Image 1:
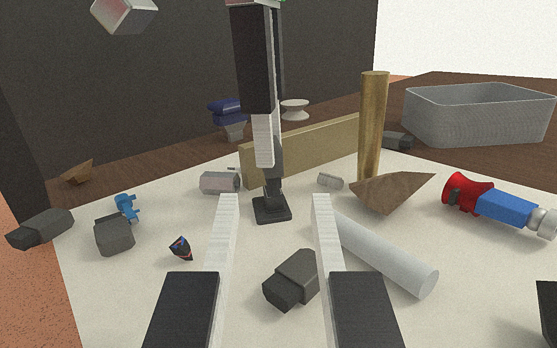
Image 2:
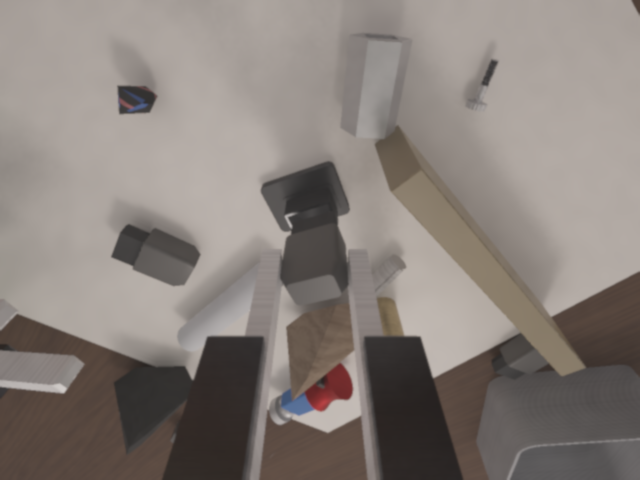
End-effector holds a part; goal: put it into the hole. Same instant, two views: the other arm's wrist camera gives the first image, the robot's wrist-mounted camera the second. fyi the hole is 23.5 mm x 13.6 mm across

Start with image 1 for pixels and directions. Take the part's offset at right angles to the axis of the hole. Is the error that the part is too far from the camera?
Yes

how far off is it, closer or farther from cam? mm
farther, 2.8 mm
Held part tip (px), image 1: (273,184)
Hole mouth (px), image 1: (272,190)
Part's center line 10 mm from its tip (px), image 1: (272,175)
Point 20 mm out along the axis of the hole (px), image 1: (271,172)
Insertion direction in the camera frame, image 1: [0.06, 0.89, 0.46]
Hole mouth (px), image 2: (311,220)
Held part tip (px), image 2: (316,226)
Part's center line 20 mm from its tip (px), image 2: (315,249)
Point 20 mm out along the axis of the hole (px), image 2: (310,242)
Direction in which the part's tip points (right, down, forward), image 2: [0.03, -0.60, 0.80]
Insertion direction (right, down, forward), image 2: [0.01, -0.60, 0.80]
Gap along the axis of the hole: 4.8 mm
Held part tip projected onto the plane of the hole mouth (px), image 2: (316,221)
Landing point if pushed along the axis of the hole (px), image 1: (273,188)

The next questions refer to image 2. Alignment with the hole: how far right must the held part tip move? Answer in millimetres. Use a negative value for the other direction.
-3.0

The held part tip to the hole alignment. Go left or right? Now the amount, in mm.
3.0 mm left
